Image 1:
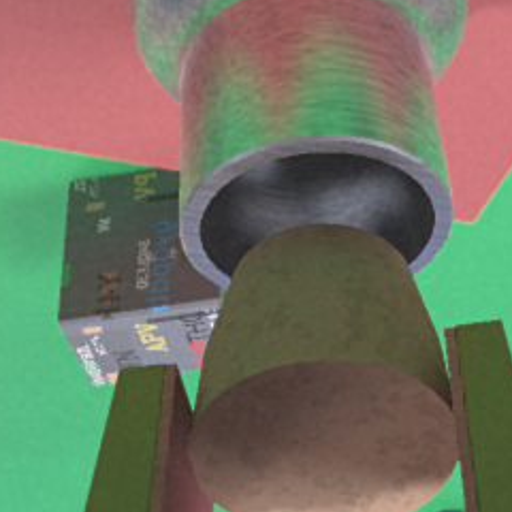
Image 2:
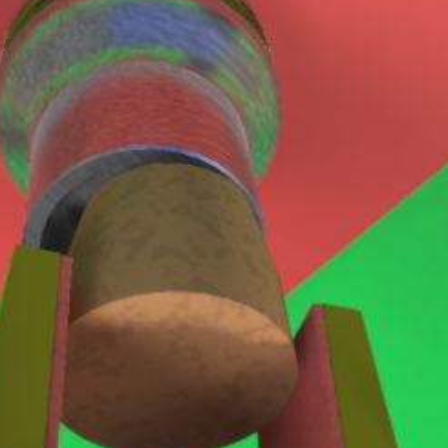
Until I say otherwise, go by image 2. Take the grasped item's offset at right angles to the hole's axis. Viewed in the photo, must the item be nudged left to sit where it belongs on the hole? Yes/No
Yes
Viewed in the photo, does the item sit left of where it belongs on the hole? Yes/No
No
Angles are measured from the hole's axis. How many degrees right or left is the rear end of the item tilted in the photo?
2° left.
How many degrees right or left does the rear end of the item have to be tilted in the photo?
2° right.
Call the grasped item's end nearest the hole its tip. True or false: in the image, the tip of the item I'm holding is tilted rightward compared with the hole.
True
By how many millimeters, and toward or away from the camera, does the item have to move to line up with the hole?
6.3 mm away from the camera.
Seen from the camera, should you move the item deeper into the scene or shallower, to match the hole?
Deeper
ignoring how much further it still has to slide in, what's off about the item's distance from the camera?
it's too close
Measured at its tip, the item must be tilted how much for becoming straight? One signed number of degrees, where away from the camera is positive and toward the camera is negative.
+11°
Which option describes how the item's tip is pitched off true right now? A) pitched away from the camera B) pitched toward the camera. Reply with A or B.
B
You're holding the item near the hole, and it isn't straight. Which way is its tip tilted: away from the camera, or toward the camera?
toward
